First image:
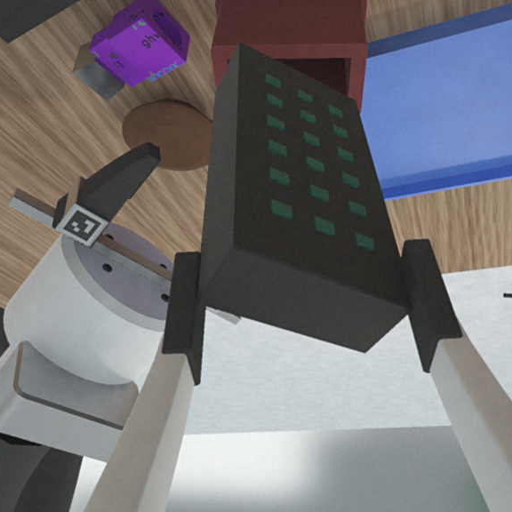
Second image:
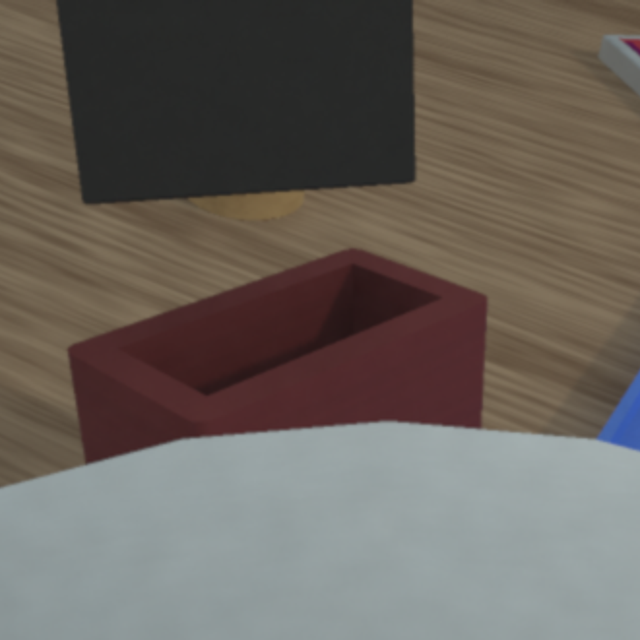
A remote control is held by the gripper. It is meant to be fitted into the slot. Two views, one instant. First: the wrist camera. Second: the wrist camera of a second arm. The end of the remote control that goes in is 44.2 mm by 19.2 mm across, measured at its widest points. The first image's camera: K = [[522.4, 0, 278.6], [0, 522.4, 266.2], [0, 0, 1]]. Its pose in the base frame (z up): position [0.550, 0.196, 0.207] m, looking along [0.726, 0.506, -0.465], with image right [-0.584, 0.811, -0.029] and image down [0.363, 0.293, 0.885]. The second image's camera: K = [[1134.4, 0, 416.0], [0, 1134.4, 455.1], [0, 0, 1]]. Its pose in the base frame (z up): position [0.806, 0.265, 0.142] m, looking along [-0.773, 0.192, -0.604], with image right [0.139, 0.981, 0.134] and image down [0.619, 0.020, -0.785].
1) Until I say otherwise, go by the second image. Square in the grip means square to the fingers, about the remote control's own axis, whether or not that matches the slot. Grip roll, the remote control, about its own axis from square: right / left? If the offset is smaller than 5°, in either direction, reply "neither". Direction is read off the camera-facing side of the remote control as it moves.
left
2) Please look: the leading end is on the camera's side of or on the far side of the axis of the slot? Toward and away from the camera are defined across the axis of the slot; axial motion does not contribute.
far side
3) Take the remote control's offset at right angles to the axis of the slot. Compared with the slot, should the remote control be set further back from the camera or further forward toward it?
Further forward
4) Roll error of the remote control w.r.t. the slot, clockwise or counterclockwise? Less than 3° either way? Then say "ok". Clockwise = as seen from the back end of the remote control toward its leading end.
clockwise
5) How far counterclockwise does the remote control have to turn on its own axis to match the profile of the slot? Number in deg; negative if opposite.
30
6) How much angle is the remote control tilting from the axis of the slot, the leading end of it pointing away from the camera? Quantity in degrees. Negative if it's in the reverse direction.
-8
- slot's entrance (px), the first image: (289, 83)
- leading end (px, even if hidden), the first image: (286, 95)
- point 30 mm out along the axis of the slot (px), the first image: (287, 134)
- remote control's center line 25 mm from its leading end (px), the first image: (290, 135)
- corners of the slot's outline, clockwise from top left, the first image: (226, 59), (351, 57), (347, 105), (232, 106)
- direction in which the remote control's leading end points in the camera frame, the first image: [-0.04, -0.72, 0.70]
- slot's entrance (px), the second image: (288, 321)
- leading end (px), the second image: (244, 182)
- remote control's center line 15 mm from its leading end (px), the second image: (236, 69)
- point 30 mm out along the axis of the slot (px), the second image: (278, 111)
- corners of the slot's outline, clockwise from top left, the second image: (117, 348), (352, 263), (443, 297), (207, 396)
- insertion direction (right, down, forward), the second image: [-0.01, 0.86, 0.51]
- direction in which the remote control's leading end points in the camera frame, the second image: [0.02, 0.92, 0.39]
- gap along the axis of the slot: 18.9 mm
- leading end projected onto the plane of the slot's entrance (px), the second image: (252, 307)
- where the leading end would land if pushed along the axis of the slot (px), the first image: (287, 64)
